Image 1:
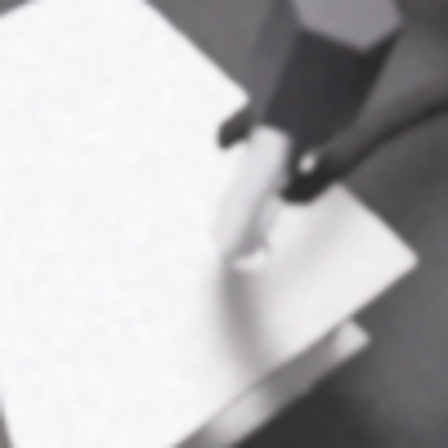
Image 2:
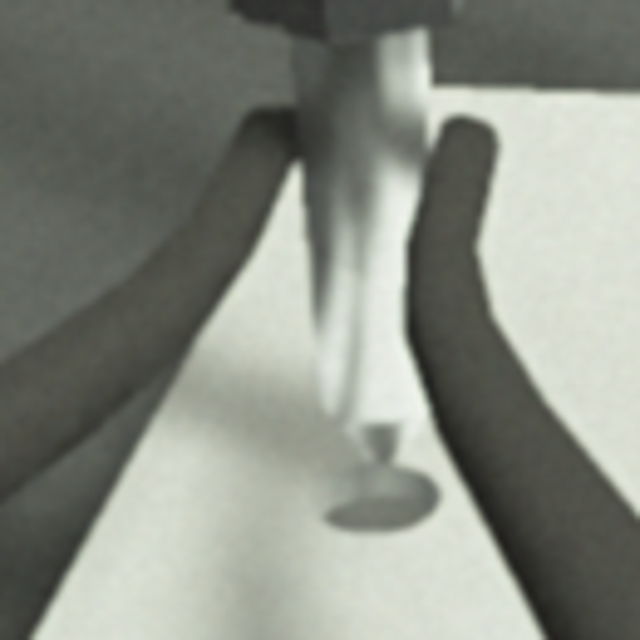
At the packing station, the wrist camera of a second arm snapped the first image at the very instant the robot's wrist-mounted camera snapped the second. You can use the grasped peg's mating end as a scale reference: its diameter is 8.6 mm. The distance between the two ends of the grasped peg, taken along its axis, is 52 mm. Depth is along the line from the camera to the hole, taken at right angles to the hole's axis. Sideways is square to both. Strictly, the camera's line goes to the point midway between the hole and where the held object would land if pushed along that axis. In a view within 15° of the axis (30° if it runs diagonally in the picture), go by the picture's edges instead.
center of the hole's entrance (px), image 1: (242, 244)
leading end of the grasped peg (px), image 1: (226, 255)
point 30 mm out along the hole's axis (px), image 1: (305, 107)
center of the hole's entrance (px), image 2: (377, 498)
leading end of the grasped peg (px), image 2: (381, 454)
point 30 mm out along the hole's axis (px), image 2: (356, 86)
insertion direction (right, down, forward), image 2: [0.02, 0.90, 0.43]
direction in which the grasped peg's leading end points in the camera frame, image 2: [0.03, 0.90, 0.43]
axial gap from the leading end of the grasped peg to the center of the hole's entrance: 0.9 mm
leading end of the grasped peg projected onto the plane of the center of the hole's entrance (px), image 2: (382, 465)
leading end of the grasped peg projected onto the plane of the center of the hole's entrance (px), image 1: (225, 259)
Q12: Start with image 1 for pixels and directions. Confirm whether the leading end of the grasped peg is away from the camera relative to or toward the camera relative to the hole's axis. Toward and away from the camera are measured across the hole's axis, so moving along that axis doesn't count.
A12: toward
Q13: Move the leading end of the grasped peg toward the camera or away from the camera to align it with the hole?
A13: away
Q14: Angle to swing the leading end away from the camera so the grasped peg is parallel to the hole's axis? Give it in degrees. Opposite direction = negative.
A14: -0.1
